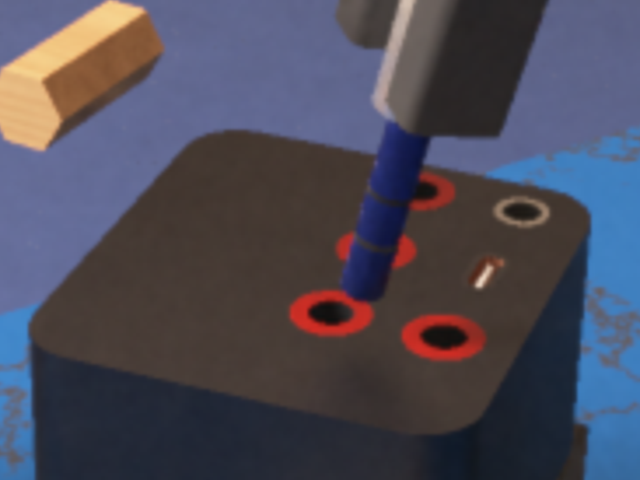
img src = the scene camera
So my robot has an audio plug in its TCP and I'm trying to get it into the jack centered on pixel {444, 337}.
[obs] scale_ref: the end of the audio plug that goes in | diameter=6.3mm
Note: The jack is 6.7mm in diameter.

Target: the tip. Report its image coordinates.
(360, 293)
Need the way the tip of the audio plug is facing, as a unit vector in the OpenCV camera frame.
[-0.27, 0.83, 0.49]
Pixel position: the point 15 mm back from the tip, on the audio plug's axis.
(387, 203)
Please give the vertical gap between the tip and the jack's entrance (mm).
6.4
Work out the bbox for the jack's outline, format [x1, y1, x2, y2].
[420, 324, 467, 350]
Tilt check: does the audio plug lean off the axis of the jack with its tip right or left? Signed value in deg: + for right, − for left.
-12
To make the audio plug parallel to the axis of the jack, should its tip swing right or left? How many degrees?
12° right
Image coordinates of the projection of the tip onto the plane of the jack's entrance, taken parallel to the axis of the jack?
(359, 332)
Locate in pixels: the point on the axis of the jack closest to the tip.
(446, 298)
